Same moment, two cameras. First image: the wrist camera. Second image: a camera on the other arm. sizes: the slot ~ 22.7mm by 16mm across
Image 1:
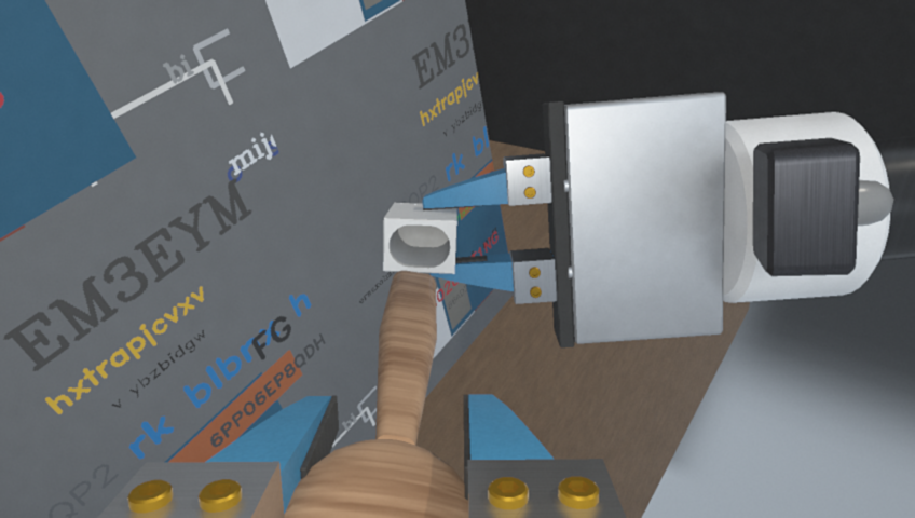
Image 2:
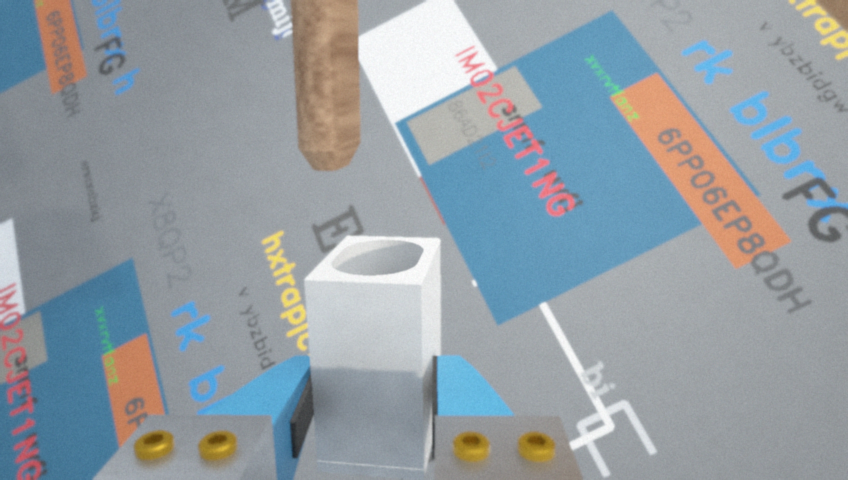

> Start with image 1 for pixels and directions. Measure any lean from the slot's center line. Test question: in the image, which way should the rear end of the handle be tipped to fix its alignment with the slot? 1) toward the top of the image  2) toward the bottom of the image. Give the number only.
2

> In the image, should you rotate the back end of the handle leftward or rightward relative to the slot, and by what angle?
Leftward, 3°

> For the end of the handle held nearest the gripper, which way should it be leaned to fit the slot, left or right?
left

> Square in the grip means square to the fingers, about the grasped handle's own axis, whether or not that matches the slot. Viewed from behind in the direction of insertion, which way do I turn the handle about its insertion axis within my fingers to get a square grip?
Anticlockwise

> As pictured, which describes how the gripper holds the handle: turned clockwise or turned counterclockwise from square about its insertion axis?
It's held turned clockwise from square.

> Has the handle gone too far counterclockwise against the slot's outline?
No

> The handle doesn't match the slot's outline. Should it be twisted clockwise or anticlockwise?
anticlockwise

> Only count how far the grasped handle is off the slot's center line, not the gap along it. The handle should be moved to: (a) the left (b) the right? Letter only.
b

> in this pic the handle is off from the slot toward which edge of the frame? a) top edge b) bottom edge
b

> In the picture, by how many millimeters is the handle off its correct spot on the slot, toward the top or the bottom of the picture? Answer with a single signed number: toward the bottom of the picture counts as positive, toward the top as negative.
+8.5 mm

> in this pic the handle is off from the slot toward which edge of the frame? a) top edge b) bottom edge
b
